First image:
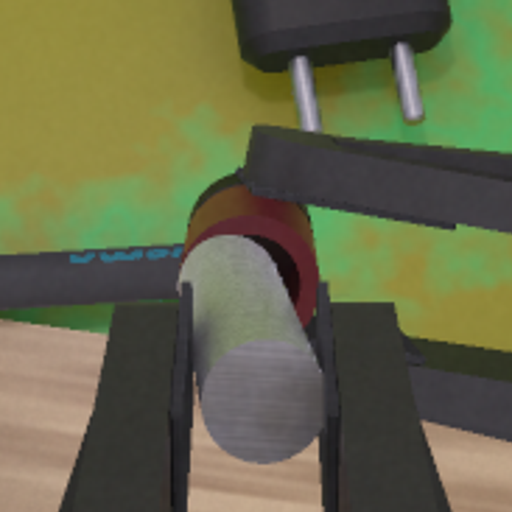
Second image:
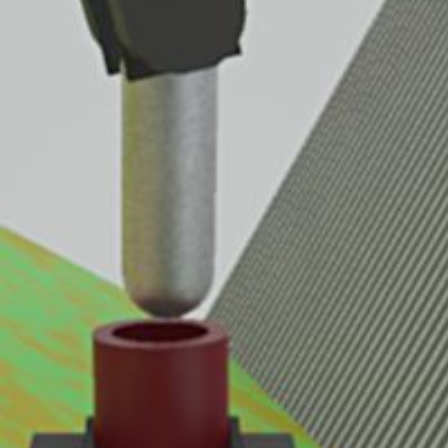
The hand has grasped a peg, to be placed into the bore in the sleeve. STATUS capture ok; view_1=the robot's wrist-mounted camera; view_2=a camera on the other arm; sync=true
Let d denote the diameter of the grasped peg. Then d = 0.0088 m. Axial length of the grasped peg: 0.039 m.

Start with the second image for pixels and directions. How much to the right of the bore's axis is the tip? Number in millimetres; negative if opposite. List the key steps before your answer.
Tip at (167, 316), bore at (160, 331)
Gap along the axis ≈ 1.0 mm
Pushed straight in, it lands at (167, 326)
Its miss has a component of 7.8 px to the right
Scale that way ≈ 10.63 px/mm
Offset = 7.8 / 10.63 = 0.7 mm
=> 0.7

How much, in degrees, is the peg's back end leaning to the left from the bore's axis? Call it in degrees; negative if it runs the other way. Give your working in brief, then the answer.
Tip at (167, 316)
20 mm back along its center line: (169, 106)
If it were straight, that would be at (164, 104)
The difference has a component of 5.1 px to the right
At about 10.92 px/mm, that's 5.1 / 10.92 = 0.5 mm
Its back end leans asin(0.5 / 20) = 1° that way, so its tip points to the left
=> -1

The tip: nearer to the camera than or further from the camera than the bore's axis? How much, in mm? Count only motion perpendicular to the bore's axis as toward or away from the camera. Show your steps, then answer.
The second image: tip at (167, 316), bore at (160, 331)
The first image: tip at (225, 274), bore at (249, 284)
Let g be the gap along the axis, d the offset away from the second image's camera, and s the offset to the right in the second image
s ≈ 0.7 mm
In the second image it looks 1.5 mm out along the axis: 0.97 g + 0.22 d = 1.5
In the first image it looks -2.2 mm across the axis (right is positive): -0.98 d + 0.19 s = -2.2
Solving: g = 1.0 mm, d = 2.4 mm
=> Further, 2.4 mm

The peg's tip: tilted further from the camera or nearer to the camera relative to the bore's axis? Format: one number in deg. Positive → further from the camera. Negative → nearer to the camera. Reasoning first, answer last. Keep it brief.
If it were straight, the peg would be seen about 78° from end-on
It's seen about 73° from end-on
Its back end leans 78 - 73 = 5° nearer to the camera, so its tip points further from the camera
=> 5
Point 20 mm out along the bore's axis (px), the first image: (248, 343)
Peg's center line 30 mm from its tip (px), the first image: (253, 364)
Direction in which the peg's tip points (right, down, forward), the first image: [-0.10, -0.14, 0.99]
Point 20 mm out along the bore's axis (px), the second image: (156, 116)
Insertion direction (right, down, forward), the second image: [0.01, 0.98, 0.19]
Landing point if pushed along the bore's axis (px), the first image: (225, 271)
